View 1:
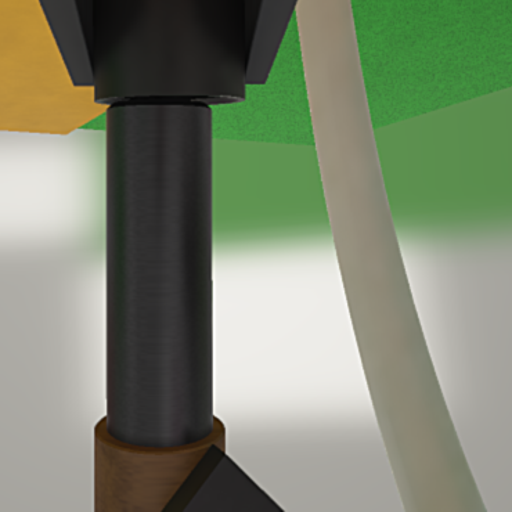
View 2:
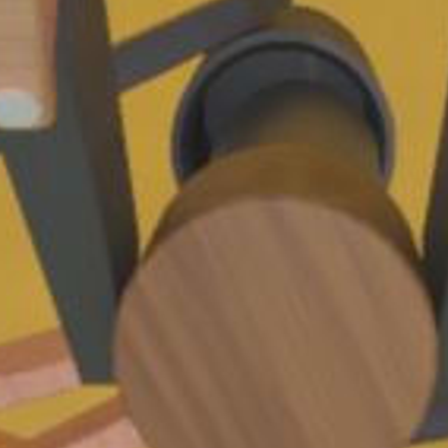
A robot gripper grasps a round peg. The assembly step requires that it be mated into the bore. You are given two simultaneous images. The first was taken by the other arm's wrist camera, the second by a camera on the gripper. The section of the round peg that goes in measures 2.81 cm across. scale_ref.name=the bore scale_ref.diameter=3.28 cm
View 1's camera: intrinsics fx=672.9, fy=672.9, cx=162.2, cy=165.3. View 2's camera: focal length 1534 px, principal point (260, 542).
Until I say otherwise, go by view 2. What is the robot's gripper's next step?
Move the round peg 2.4 mm left and 2.0 mm up in the image. Then guide it straight in.
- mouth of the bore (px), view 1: (169, 101)
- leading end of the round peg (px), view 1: (158, 103)
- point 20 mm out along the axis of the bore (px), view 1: (170, 177)
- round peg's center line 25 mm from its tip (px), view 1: (159, 198)
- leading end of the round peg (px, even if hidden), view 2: (296, 162)
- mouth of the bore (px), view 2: (283, 150)
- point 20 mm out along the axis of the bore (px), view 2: (282, 169)
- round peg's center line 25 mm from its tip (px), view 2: (293, 190)
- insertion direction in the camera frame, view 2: [0.02, -0.39, 0.92]
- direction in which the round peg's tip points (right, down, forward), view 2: [0.04, -0.41, 0.91]
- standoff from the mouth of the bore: 0.5 mm
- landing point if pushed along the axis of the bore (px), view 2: (296, 161)
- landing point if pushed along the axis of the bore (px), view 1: (158, 101)
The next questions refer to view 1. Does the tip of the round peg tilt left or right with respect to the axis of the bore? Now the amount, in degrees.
0°
